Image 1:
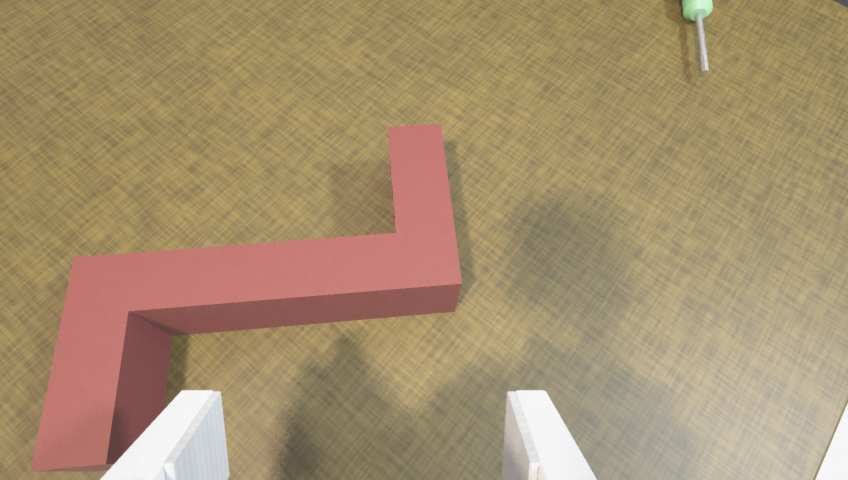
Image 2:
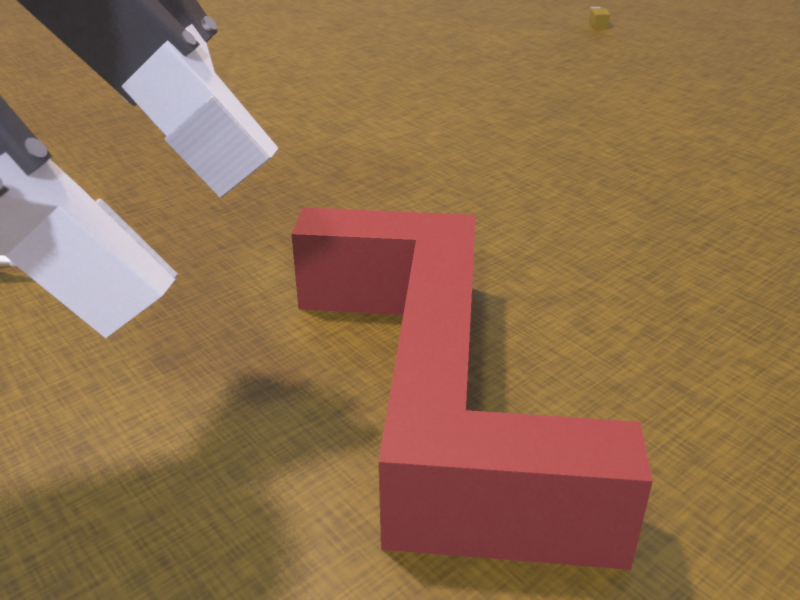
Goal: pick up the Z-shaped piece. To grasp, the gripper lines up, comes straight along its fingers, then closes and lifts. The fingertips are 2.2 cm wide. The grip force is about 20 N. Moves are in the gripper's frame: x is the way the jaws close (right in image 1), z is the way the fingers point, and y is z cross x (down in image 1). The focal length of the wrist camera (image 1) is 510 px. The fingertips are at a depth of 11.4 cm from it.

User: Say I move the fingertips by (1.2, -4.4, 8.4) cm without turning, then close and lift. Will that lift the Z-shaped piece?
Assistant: No.
